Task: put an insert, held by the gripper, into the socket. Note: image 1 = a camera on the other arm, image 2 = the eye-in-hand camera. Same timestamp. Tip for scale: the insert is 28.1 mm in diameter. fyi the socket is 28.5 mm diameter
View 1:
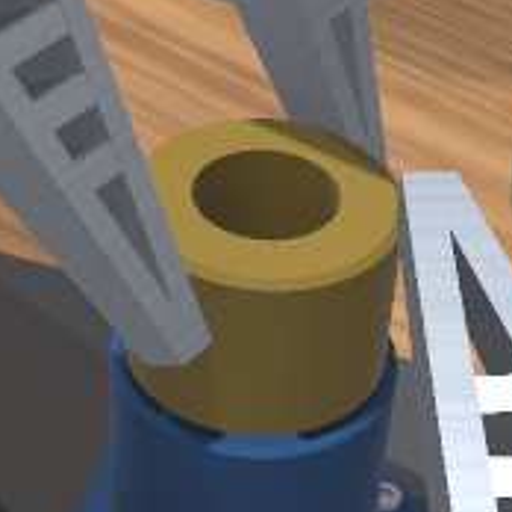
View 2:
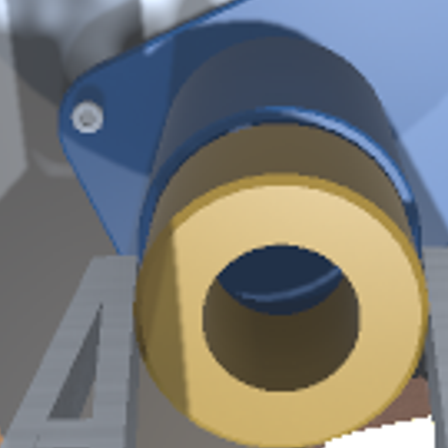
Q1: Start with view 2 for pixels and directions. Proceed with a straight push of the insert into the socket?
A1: Yes. It's lined up and straight, so guide it straight in.
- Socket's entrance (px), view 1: (254, 351)
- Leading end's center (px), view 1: (254, 341)
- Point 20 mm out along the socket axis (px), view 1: (265, 203)
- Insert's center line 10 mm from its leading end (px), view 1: (260, 269)
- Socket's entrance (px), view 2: (279, 246)
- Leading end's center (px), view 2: (279, 250)
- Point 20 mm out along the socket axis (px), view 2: (281, 315)
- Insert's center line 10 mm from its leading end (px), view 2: (280, 283)
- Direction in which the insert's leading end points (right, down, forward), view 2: [-0.01, -0.34, 0.94]
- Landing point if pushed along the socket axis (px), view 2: (279, 246)
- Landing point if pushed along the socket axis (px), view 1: (254, 351)
